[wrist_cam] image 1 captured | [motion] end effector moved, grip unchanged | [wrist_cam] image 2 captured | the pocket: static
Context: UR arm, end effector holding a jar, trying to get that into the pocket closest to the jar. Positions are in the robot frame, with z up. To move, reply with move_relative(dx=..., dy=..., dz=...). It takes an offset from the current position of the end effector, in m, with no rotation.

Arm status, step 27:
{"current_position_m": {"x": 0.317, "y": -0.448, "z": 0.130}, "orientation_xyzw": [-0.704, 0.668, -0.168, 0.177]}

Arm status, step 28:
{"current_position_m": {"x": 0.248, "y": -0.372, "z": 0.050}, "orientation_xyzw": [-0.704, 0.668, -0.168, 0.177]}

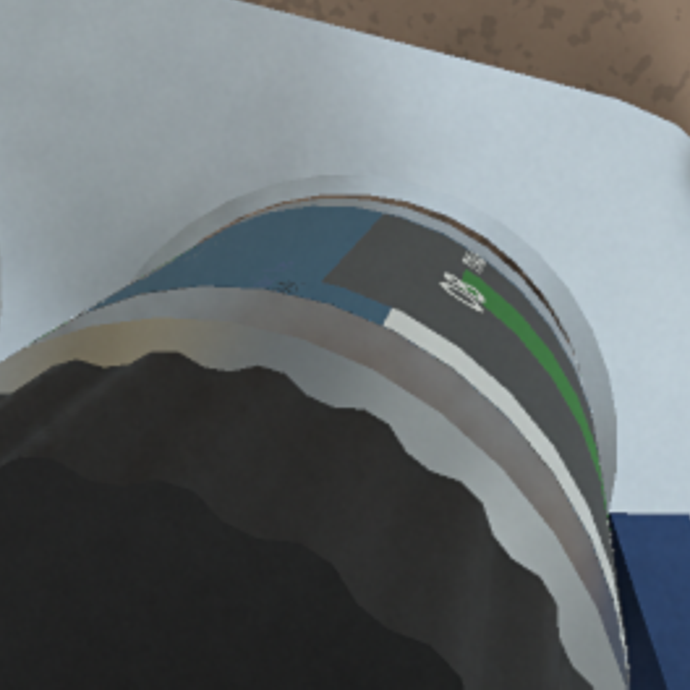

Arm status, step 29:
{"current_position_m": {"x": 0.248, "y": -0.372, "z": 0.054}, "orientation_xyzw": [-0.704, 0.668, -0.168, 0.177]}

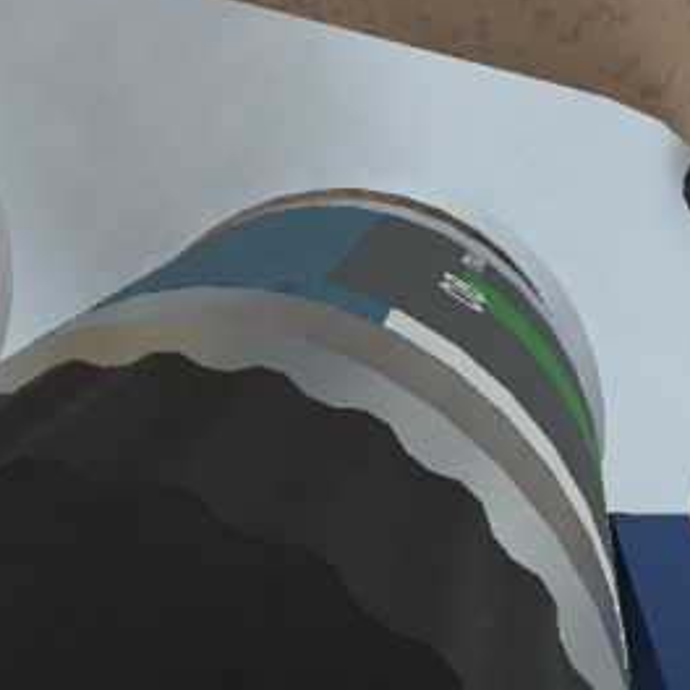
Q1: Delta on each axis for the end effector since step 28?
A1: {"x": 0.000, "y": 0.000, "z": 0.004}
